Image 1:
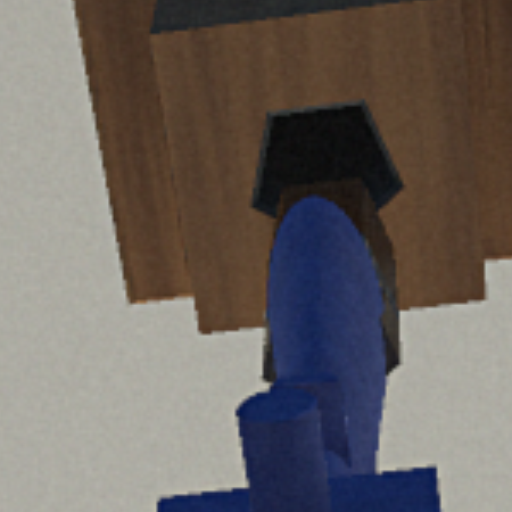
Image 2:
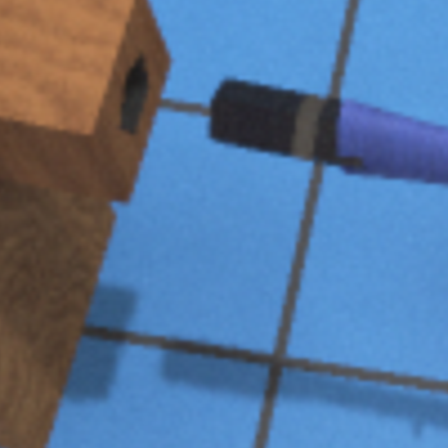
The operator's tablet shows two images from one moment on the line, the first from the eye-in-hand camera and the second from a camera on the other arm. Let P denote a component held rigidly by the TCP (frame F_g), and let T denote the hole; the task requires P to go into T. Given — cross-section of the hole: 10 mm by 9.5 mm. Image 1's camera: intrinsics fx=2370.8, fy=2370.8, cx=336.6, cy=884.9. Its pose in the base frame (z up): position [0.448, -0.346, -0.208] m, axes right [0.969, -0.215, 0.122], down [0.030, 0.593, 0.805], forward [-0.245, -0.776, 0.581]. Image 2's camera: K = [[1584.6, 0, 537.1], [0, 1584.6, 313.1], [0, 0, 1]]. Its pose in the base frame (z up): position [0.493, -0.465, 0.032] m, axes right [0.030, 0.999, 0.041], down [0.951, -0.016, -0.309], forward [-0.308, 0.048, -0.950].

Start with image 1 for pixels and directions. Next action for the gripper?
It's lined up and straight, so guide it straight in.
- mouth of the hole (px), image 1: (324, 172)
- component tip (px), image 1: (328, 233)
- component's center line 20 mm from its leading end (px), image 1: (328, 353)
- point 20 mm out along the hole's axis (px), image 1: (325, 278)
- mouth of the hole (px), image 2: (134, 95)
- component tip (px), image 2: (217, 112)
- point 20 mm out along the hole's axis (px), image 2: (290, 126)
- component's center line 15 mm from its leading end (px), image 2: (334, 135)
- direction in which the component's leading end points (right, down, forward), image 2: [-0.98, -0.19, 0.02]
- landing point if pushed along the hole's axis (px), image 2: (133, 95)
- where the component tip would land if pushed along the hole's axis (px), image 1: (327, 178)
